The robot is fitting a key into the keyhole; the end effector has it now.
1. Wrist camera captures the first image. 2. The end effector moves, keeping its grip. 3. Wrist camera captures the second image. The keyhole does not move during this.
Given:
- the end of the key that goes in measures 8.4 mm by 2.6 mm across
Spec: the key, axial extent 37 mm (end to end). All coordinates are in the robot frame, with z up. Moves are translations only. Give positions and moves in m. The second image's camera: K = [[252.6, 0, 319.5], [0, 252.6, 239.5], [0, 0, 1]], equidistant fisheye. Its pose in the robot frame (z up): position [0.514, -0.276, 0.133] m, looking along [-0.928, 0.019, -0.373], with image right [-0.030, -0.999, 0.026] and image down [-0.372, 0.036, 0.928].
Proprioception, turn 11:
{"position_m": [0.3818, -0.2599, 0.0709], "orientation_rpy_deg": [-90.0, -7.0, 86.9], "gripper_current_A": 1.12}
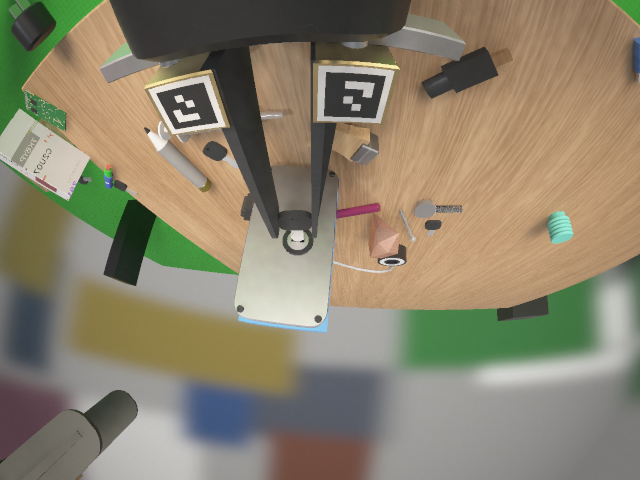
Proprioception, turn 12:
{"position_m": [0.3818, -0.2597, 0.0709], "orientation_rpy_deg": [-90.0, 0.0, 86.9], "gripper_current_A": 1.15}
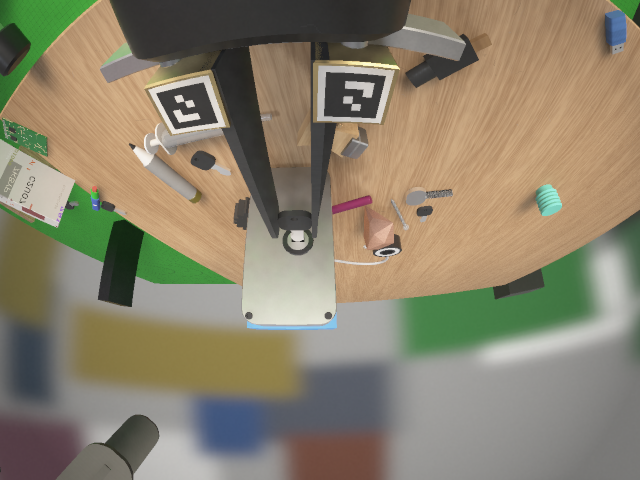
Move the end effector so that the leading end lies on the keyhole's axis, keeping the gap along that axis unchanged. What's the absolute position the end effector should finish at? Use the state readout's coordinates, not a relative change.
[0.3818, -0.2598, 0.0710]

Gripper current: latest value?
1.15 A
